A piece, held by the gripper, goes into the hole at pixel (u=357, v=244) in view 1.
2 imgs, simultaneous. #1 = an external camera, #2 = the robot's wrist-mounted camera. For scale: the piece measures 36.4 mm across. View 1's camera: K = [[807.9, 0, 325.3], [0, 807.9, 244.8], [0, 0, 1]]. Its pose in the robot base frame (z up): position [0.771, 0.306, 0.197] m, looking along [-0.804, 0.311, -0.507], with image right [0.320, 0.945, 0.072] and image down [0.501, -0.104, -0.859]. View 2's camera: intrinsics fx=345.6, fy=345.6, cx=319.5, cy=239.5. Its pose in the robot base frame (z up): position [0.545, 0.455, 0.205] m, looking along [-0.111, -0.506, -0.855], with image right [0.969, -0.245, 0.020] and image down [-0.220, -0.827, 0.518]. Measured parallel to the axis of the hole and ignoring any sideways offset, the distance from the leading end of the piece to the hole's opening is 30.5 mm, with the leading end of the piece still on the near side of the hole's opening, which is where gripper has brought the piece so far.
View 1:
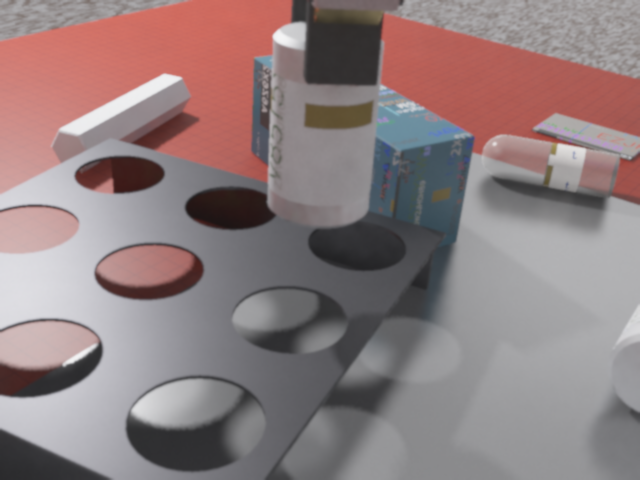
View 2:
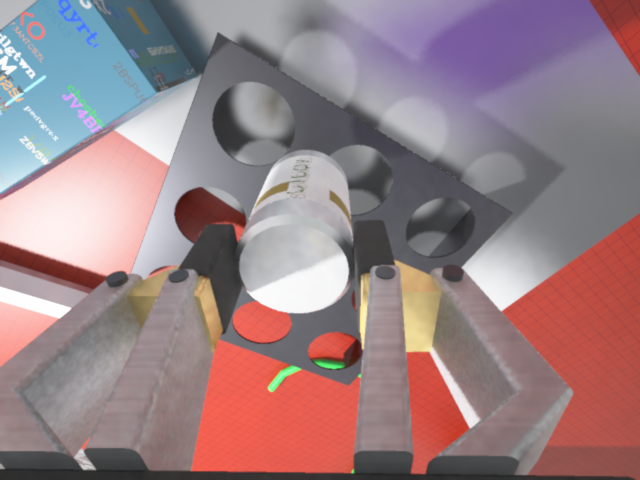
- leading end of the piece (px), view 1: [317, 208]
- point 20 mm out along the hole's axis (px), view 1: [361, 201]
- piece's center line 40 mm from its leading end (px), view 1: [324, 102]
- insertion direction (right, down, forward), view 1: [-0.07, 0.86, 0.51]
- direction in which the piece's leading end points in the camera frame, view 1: [-0.06, 0.88, 0.46]
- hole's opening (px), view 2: [254, 126]
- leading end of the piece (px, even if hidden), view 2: [307, 188]
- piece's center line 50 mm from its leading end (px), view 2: [297, 247]
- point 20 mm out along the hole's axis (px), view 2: [247, 137]
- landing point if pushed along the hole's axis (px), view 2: [308, 165]
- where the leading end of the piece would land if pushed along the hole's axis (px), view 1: [312, 278]

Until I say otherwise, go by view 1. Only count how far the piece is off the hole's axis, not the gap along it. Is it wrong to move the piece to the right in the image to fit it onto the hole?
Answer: No

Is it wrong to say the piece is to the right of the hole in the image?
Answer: Yes

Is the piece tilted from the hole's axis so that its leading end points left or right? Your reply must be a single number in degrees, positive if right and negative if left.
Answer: 0.6

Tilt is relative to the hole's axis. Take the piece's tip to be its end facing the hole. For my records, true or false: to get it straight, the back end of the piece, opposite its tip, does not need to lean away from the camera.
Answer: True

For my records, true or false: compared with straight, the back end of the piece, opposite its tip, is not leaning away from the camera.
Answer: False

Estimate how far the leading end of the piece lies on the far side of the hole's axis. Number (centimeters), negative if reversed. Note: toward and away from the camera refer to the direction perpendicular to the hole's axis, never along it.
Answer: -2.91

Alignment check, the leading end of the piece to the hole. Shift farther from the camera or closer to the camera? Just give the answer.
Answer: farther
